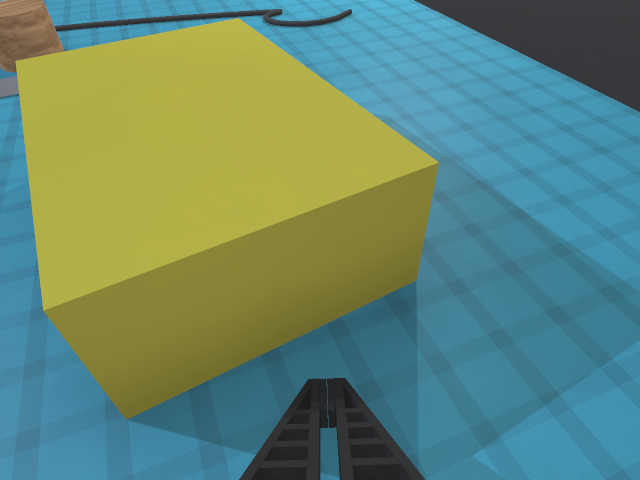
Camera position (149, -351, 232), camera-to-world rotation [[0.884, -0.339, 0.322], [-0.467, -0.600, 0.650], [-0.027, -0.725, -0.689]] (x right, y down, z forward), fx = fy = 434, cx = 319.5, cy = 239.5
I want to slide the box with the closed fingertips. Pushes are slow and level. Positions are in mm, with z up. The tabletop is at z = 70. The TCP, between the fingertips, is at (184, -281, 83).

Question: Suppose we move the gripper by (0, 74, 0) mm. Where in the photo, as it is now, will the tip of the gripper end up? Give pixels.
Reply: (253, 260)

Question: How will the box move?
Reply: It slides along with almost no turn.
